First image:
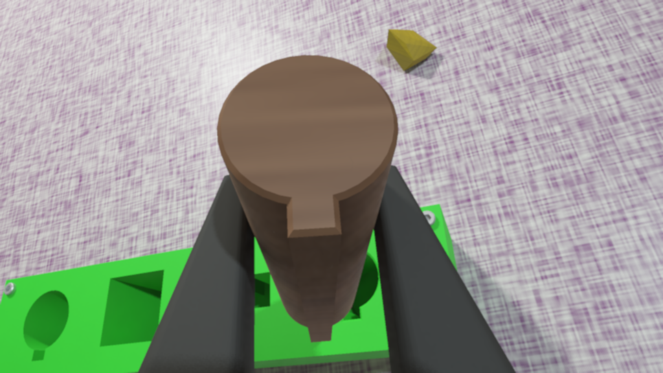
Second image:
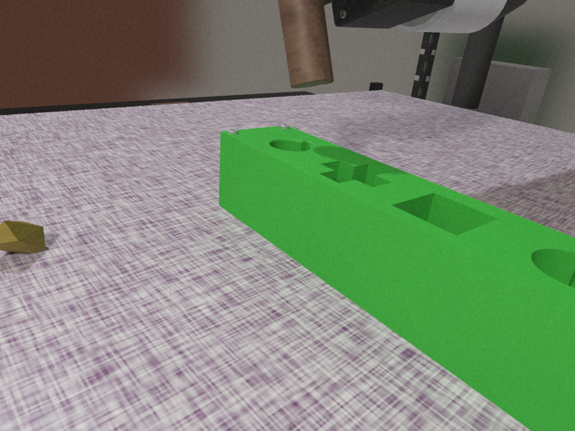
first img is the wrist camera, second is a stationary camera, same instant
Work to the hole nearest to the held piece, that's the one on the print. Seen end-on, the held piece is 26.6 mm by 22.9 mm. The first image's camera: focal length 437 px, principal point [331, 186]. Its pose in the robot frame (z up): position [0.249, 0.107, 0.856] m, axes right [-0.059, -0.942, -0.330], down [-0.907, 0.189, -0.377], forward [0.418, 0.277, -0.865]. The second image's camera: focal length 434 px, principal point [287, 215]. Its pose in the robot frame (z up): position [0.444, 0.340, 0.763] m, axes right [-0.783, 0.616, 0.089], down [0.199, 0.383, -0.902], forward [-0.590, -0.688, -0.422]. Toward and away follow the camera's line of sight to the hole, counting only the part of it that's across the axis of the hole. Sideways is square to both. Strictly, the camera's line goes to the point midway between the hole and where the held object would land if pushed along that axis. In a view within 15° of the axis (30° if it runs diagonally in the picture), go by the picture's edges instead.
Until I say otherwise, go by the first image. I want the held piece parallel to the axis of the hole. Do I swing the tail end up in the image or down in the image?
down
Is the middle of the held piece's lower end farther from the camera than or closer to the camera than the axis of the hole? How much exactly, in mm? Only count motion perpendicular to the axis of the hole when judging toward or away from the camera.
closer, 6 mm
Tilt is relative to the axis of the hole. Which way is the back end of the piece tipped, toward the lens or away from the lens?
Toward the lens
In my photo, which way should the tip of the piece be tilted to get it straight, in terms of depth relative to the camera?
Toward the camera
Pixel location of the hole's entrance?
[348, 278]
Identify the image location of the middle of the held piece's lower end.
[318, 290]
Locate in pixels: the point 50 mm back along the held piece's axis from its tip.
[314, 234]
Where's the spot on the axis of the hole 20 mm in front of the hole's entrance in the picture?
[331, 266]
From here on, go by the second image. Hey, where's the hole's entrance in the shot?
[290, 144]
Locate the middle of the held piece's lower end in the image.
[311, 84]
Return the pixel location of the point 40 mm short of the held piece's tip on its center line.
[300, 8]
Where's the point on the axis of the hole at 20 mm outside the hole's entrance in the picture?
[293, 109]
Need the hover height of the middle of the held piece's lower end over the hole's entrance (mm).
33 mm
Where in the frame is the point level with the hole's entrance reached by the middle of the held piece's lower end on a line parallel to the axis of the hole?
[304, 143]
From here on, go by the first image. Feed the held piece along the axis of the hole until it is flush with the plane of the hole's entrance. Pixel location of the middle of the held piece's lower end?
[349, 305]
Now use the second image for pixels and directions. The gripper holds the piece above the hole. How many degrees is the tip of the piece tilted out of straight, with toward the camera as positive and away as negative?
+14.2°
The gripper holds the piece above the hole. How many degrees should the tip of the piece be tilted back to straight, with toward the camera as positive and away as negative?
-14.2°
